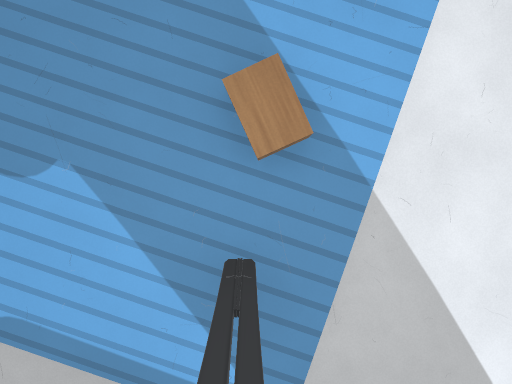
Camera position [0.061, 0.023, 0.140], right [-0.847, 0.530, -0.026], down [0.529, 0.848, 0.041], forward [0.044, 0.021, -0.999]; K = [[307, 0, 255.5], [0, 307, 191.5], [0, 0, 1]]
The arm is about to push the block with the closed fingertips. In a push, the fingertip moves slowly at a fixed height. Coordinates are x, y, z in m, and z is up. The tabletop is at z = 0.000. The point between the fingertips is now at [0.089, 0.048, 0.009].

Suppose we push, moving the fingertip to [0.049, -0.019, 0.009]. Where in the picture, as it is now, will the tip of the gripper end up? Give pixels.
[235, 80]

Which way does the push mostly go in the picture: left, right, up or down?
up

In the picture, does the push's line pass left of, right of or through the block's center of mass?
Left of it

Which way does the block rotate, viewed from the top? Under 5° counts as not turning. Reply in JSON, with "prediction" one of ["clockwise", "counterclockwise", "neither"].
{"prediction": "clockwise"}
